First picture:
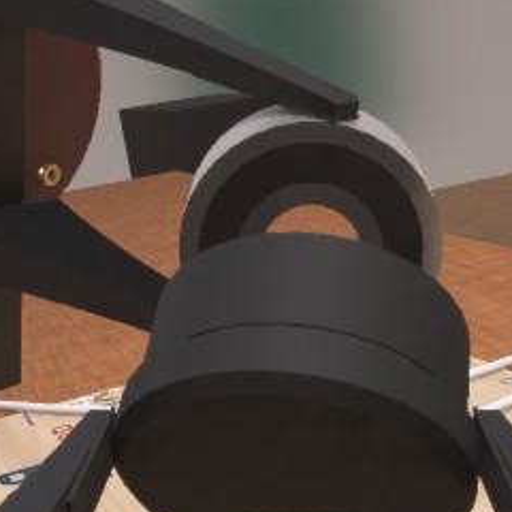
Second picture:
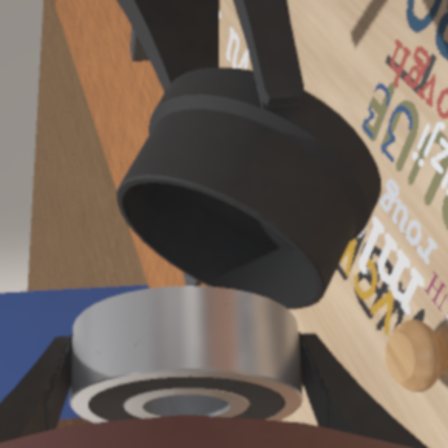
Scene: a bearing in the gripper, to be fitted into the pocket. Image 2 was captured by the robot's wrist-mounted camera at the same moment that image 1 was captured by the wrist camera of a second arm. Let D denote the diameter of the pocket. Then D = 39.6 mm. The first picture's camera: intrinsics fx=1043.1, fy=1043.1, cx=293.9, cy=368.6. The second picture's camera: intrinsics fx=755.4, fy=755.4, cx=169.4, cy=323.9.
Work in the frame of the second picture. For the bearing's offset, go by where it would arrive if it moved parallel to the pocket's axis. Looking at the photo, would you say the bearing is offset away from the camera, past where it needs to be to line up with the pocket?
No

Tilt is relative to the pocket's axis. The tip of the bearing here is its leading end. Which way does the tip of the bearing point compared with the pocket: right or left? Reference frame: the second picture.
Left

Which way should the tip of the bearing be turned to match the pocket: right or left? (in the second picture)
Right

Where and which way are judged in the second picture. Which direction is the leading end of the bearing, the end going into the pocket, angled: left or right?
left

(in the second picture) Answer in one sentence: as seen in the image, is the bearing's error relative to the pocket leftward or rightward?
Its error is rightward.

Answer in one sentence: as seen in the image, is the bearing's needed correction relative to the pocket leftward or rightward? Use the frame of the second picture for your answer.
Its needed correction is leftward.

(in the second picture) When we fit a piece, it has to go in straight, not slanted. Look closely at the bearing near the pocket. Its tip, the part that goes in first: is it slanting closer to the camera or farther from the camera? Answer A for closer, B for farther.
B

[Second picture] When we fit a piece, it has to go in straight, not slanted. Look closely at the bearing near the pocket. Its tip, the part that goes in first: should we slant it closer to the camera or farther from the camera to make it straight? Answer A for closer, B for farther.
A

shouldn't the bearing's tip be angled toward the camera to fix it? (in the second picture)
yes
